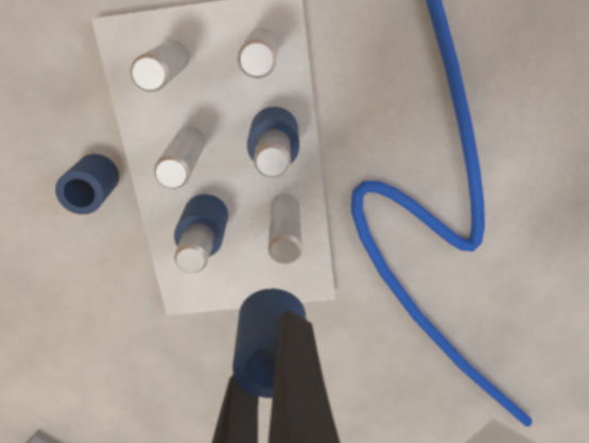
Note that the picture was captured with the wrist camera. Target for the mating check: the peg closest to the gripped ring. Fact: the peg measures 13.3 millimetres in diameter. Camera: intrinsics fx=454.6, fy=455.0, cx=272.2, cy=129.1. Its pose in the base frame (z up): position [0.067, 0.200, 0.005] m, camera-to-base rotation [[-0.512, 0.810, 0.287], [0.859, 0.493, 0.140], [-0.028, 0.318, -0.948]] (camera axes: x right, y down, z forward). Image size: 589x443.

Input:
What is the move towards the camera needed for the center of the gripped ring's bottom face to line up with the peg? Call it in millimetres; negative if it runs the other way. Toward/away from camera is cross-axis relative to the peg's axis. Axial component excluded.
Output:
0.1
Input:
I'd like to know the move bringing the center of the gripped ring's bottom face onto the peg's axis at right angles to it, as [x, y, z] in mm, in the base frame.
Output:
[-2.0, 3.3, 0.0]
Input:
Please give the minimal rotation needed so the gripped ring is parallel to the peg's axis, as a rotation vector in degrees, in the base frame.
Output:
[0, 1, 0]
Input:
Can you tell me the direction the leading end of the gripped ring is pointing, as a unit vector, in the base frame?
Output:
[0.02, 0.00, -1.00]
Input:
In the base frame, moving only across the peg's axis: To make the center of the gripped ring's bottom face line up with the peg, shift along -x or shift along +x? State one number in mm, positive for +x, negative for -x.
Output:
-2.0
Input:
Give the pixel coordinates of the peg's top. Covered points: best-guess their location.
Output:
(285, 251)
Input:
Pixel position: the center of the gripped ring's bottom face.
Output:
(272, 316)
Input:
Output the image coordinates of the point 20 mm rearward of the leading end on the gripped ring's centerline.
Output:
(271, 367)
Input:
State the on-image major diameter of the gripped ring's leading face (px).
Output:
67 px
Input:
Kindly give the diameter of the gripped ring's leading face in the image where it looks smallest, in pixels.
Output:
56 px
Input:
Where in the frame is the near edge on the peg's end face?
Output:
(285, 238)
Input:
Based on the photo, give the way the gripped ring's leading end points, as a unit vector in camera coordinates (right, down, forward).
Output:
[0.01, -0.30, 0.95]
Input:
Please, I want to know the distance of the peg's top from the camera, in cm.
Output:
18.1 cm
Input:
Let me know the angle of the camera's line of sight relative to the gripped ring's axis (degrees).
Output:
40°
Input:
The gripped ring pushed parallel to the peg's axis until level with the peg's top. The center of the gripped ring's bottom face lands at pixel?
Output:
(275, 251)
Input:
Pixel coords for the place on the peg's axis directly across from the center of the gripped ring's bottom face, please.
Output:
(284, 316)
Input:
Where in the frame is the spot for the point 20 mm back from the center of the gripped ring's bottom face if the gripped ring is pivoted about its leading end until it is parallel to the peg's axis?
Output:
(270, 368)
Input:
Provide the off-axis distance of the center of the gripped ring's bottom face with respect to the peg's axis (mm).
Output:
3.8 mm
